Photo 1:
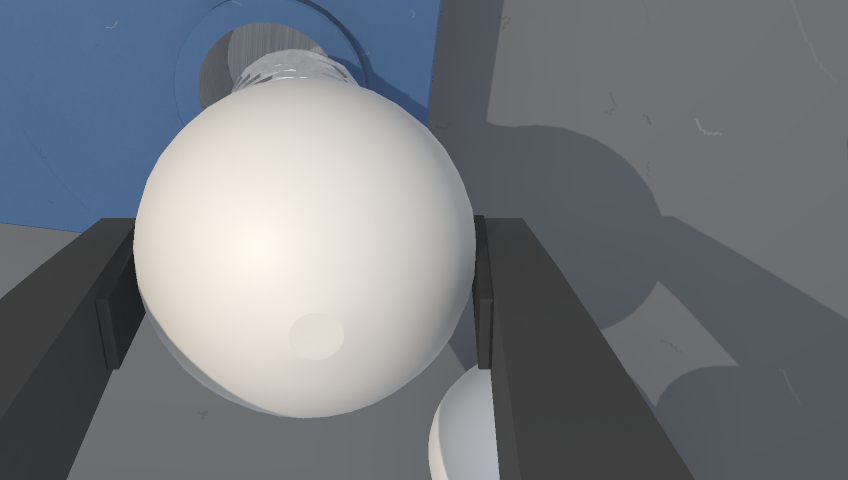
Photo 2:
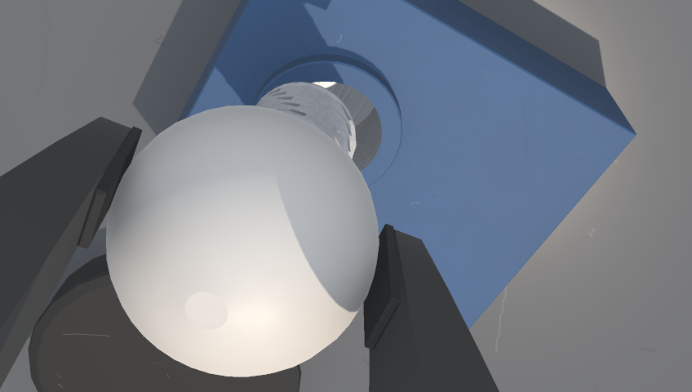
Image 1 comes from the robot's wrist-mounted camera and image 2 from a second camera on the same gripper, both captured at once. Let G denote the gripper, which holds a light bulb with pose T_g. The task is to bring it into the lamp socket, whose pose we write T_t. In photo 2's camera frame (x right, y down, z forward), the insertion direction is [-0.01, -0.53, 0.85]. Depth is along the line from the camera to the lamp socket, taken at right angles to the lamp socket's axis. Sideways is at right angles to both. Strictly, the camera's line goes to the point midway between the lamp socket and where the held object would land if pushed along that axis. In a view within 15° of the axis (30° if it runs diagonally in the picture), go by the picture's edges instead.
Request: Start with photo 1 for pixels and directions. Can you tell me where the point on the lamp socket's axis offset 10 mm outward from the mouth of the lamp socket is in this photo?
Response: x=259, y=108

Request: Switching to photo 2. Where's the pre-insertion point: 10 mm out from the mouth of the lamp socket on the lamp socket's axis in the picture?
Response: x=325, y=153

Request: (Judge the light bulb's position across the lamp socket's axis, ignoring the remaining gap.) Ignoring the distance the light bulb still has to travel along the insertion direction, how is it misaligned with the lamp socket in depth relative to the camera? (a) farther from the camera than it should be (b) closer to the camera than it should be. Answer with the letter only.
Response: b

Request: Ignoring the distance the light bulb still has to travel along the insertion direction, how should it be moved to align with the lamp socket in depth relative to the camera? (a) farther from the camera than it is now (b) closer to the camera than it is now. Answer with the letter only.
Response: a

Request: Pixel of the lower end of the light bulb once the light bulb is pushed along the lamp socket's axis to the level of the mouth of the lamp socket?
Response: x=304, y=118

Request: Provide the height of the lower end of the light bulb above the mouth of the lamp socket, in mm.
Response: 7 mm

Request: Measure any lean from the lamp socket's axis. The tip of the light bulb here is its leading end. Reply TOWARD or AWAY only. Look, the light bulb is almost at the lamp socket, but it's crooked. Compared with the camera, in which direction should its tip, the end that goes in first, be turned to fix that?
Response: TOWARD

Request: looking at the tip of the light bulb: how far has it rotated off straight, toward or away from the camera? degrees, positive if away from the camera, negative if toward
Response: +7°

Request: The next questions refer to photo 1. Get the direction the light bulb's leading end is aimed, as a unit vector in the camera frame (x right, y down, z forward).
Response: [-0.15, -0.45, 0.88]

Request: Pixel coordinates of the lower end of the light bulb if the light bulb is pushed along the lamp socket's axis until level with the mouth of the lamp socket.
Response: x=301, y=102

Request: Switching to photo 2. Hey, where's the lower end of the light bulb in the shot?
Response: x=303, y=132

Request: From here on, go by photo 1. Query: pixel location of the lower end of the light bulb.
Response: x=296, y=112

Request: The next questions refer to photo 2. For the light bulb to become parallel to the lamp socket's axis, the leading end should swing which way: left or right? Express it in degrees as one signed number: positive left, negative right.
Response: 9

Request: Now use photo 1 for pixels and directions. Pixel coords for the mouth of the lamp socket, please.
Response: x=269, y=93

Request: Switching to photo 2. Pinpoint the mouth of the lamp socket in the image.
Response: x=325, y=133

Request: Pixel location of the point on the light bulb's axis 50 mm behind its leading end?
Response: x=252, y=226

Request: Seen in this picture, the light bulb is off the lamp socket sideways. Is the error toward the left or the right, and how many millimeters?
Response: Toward the left, 5 mm

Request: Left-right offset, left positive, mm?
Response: 5 mm

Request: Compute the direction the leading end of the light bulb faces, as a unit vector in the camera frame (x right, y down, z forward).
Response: [0.14, -0.41, 0.90]

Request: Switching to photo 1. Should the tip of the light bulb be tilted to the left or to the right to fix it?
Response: The tip should be tilted to the right.

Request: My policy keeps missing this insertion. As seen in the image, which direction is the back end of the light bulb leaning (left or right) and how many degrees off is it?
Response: Right, 11 degrees
